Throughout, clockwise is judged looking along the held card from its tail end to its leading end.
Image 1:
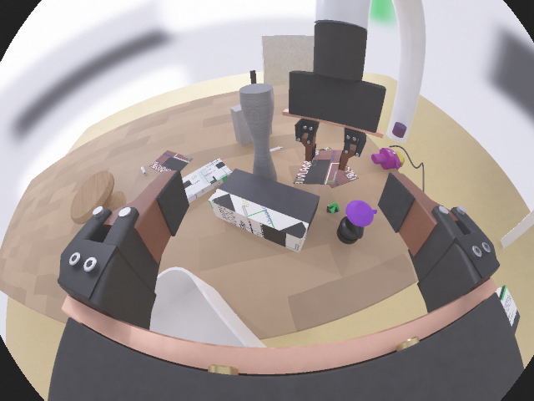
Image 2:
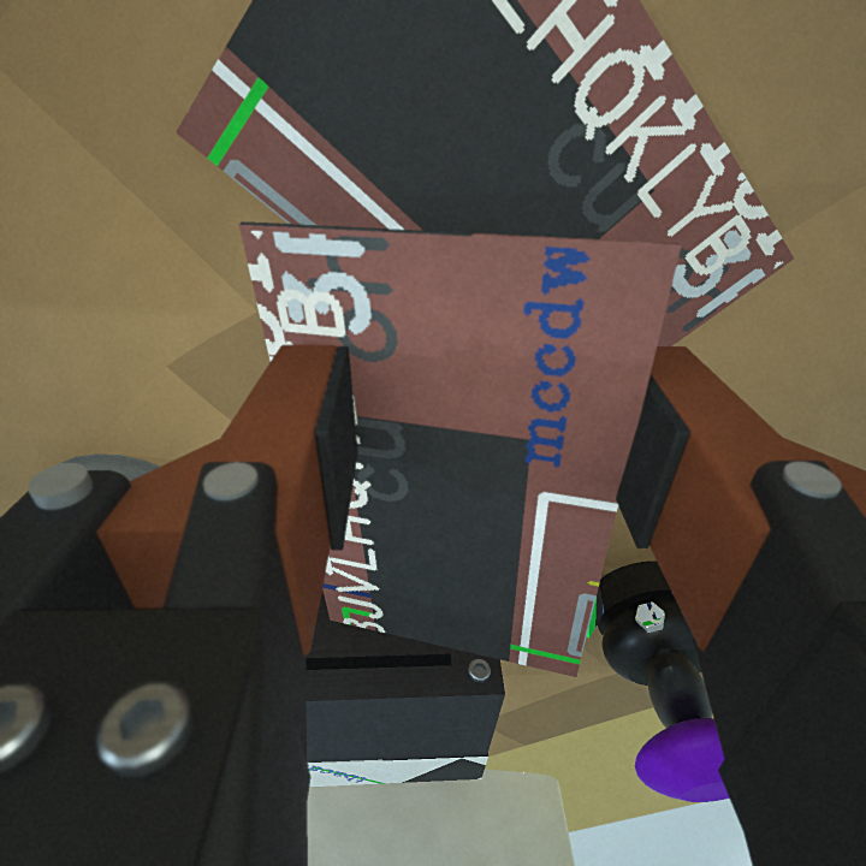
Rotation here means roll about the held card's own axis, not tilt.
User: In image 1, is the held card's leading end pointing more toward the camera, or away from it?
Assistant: Toward

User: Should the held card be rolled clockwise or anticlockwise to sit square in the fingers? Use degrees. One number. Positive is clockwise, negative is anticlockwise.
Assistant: -16.4

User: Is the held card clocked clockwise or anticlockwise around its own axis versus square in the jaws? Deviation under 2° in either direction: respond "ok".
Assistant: Clockwise
